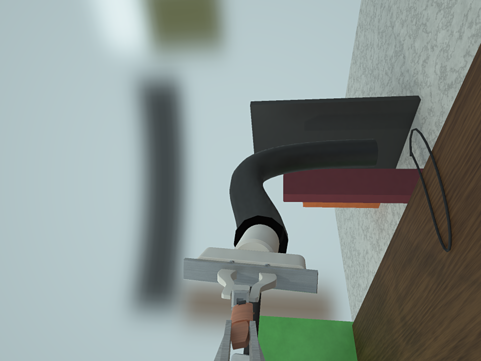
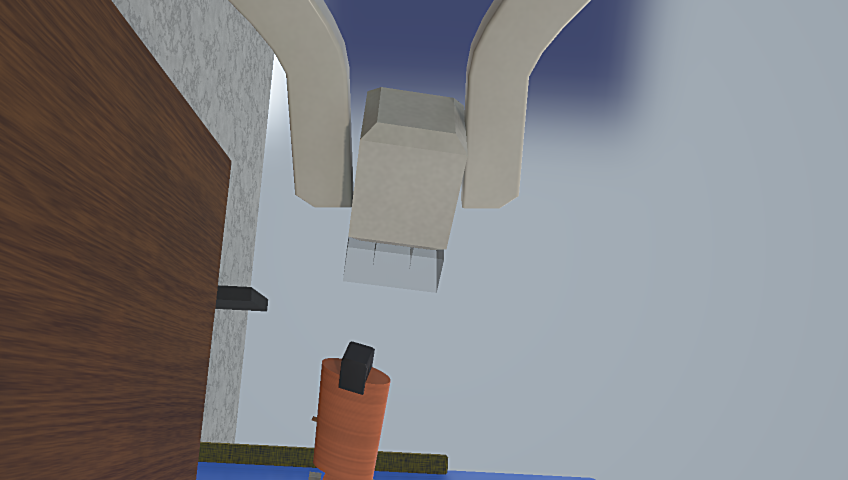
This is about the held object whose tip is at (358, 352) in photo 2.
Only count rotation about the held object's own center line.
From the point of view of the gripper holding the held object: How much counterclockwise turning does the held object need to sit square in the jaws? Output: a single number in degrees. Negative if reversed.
-13
